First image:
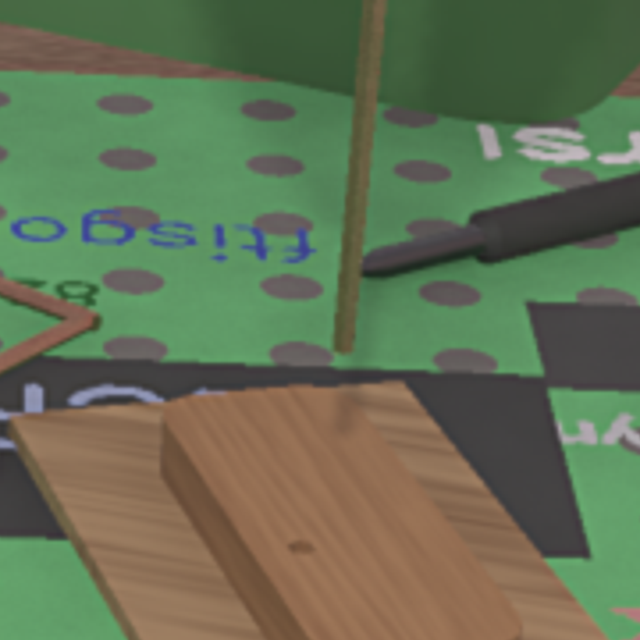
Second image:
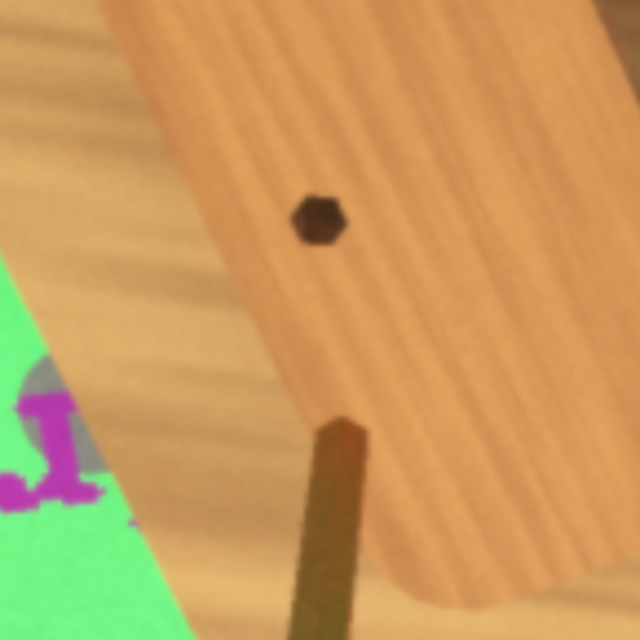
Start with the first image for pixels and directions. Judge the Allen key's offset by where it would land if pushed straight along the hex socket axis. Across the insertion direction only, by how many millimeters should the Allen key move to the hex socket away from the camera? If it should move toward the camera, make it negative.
+1.1 mm
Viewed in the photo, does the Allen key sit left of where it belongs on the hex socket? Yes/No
No
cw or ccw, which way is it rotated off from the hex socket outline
cw
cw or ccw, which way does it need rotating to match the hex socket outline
ccw
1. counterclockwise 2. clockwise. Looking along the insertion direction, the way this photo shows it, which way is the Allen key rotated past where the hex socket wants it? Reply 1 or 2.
2
